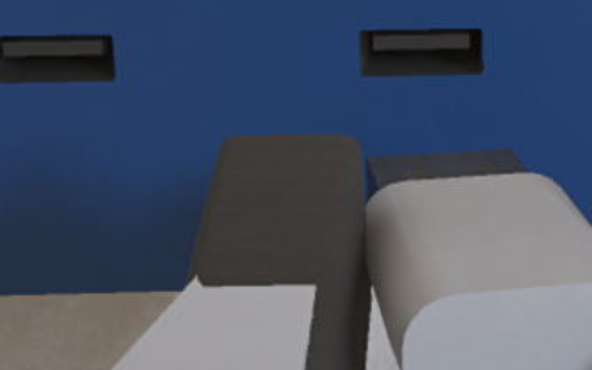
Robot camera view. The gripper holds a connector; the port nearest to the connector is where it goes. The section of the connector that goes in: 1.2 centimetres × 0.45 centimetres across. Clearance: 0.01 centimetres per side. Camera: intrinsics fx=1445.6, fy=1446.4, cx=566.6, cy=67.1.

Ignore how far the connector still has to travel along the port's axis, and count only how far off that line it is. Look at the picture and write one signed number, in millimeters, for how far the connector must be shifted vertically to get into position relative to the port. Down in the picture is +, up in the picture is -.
-5 mm
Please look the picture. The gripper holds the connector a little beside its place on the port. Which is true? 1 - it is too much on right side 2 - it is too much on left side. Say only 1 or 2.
1
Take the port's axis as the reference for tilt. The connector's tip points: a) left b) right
a
